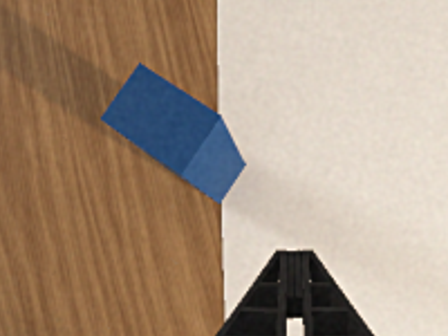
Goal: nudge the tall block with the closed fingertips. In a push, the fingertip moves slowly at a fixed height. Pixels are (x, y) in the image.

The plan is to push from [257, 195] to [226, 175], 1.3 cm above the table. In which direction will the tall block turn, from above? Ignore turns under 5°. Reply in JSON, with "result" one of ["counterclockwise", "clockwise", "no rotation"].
{"result": "no rotation"}
